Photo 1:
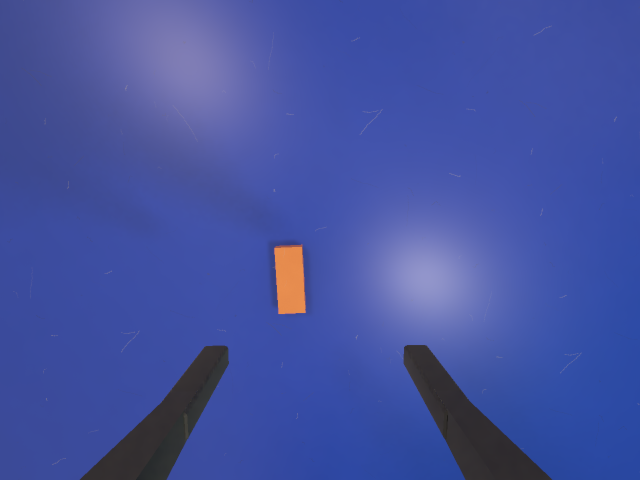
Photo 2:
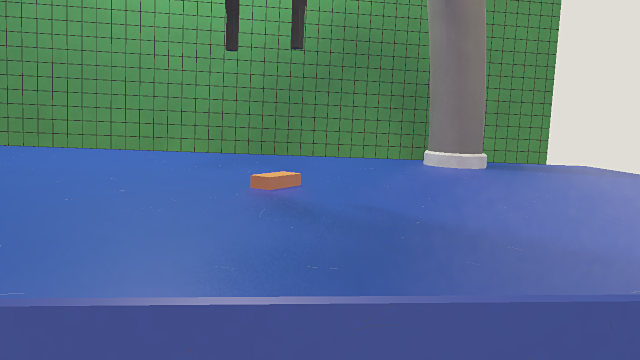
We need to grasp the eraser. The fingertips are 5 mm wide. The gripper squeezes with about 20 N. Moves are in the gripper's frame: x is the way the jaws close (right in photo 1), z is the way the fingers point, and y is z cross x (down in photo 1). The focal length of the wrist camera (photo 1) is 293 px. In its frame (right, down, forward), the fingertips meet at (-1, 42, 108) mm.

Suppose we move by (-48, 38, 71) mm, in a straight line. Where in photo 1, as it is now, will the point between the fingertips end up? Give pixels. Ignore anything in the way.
(239, 353)

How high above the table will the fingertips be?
47 mm

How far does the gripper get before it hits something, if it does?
All the way
